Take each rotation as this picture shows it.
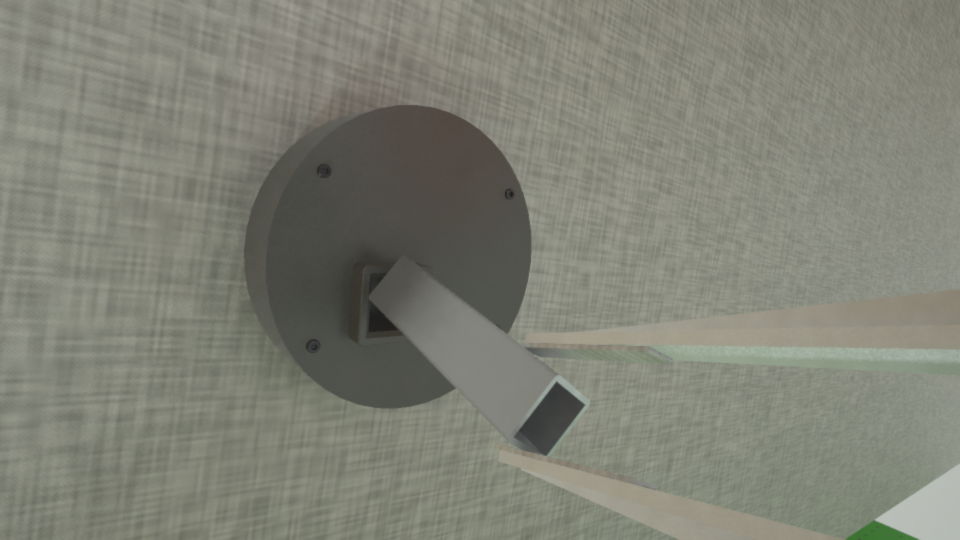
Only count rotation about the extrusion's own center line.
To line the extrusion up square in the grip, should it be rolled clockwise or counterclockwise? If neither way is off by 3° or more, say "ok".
counterclockwise
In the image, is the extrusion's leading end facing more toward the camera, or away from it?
away
